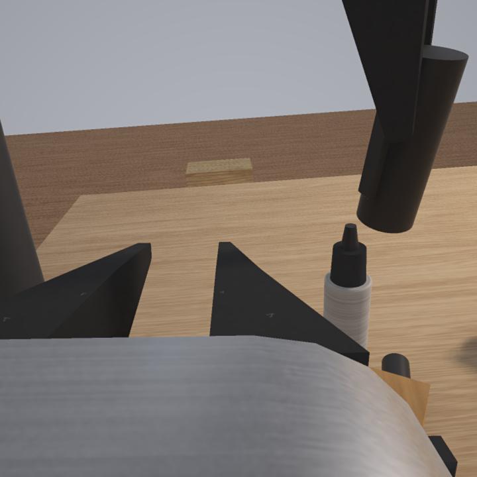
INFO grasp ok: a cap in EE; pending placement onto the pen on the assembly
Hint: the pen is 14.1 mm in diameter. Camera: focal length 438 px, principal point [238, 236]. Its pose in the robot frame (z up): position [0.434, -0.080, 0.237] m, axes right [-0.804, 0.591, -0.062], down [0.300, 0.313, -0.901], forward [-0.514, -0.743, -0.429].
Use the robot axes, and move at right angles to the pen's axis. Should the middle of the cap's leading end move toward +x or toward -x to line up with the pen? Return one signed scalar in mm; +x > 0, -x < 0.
0.0

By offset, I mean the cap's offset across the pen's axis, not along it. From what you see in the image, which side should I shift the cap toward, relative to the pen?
The left

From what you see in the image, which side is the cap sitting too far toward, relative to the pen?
The right

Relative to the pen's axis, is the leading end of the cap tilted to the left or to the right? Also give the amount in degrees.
left, 8.7°

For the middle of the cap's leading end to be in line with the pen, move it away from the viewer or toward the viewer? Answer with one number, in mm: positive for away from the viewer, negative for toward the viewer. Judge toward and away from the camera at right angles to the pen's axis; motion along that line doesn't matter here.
8.6

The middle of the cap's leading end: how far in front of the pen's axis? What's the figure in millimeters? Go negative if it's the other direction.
8.6

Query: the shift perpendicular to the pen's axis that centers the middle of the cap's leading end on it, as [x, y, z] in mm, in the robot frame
[0.0, -14.2, 0.0]

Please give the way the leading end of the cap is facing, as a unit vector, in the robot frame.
[-0.01, -0.20, -0.98]

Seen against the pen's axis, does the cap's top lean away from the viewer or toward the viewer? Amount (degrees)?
toward, 7.3°

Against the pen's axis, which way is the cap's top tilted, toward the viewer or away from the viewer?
toward

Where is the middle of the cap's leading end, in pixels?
[384, 218]

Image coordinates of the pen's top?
[350, 225]

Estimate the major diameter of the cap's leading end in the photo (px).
58 px

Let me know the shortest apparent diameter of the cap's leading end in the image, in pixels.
27 px

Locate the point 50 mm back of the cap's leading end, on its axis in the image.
[427, 67]

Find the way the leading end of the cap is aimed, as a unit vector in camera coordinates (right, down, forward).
[-0.05, 0.82, 0.57]

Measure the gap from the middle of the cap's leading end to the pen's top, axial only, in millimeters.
7.3 mm

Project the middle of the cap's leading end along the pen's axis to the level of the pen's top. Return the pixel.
[382, 237]

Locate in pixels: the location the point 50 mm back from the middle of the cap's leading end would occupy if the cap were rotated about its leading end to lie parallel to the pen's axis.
[398, 62]

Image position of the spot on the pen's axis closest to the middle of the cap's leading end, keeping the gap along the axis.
[351, 207]

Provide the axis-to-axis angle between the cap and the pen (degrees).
11.3°

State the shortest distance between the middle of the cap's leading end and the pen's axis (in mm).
14.2 mm
